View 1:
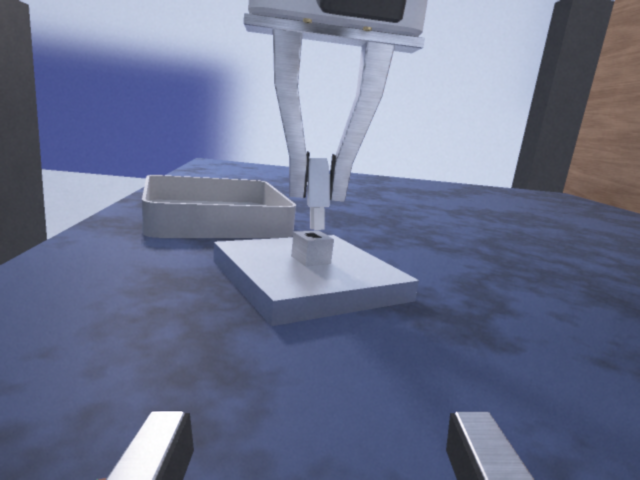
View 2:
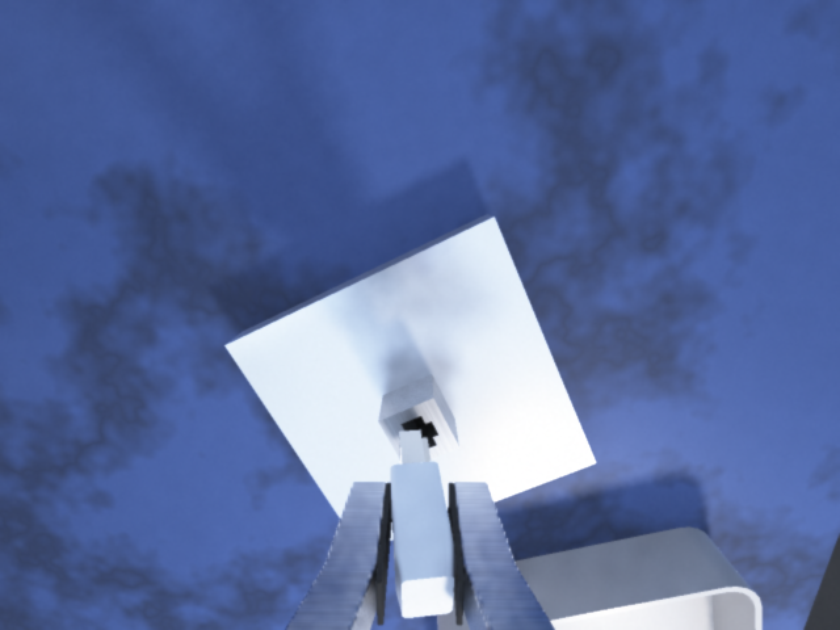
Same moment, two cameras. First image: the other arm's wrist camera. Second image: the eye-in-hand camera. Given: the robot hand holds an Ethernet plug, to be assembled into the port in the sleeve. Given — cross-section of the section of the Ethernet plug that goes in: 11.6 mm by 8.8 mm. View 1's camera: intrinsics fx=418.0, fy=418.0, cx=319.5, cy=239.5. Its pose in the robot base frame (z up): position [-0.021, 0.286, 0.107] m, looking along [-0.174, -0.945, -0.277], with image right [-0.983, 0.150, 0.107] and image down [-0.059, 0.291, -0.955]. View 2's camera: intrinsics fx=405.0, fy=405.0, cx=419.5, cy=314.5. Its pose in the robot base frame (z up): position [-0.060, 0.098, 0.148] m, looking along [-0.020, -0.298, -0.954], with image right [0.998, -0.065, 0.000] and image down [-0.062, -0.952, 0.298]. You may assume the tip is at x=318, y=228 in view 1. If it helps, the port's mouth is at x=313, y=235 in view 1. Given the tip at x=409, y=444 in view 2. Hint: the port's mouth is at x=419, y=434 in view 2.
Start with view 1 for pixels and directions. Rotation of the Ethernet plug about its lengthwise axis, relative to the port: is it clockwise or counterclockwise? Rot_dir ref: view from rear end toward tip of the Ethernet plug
clockwise
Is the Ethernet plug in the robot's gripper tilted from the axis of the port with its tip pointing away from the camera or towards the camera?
towards
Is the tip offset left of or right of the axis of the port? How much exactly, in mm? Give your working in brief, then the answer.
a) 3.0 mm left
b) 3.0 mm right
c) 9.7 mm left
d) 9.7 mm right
Tip at x=318, y=228, port at x=313, y=235
Gap along the axis ≈ 4.7 mm
Pushed straight in, it lands at x=317, y=235
Its miss has a component of 4.4 px right
Scale that way ≈ 1.49 px/mm
Offset = 4.4 / 1.49 = 3.0 mm
Answer: b
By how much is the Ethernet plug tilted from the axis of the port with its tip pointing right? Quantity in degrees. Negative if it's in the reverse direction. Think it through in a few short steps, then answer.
Tip at x=318, y=228
30 mm back along its center line: x=318, y=183
If it were straight, that would be at x=323, y=184
The difference has a component of 5.6 px left
At about 1.53 px/mm, that's 5.6 / 1.53 = 3.7 mm
Its rear end leans asin(3.7 / 30) = 7° that way, so its tip points right
Answer: +7
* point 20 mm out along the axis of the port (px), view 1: x=316, y=206
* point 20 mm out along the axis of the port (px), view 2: x=419, y=476
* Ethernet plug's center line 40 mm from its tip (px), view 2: x=424, y=569
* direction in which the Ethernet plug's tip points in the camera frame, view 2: [-0.11, -0.43, 0.89]
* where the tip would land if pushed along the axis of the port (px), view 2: x=410, y=435
